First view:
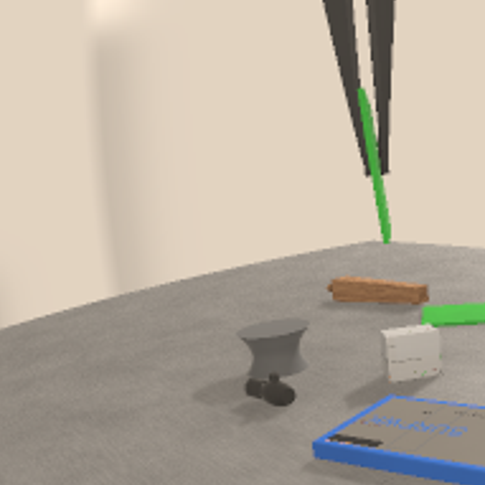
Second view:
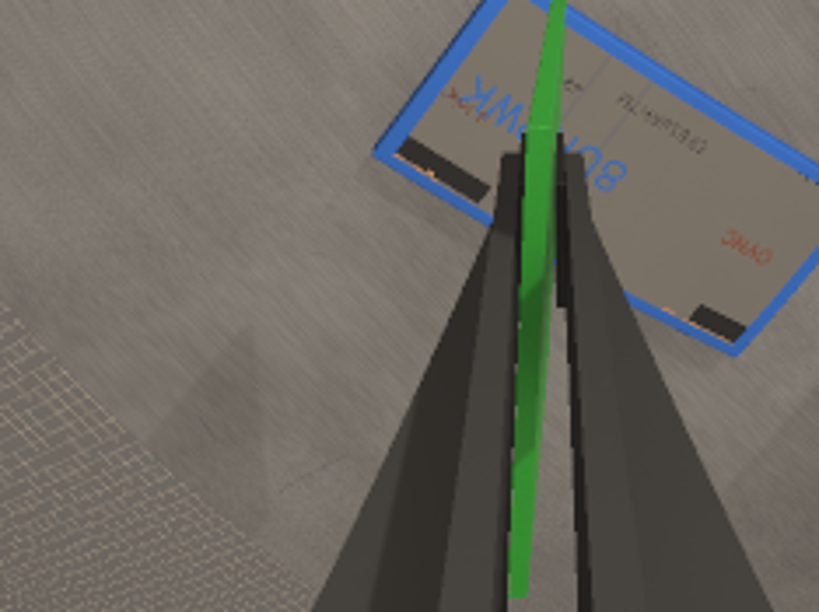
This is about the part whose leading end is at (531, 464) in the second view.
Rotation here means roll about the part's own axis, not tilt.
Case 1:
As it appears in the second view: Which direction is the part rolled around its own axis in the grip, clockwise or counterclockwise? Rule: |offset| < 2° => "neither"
clockwise
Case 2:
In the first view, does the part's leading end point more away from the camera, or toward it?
toward
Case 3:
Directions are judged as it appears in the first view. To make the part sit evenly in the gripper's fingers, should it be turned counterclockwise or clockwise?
clockwise
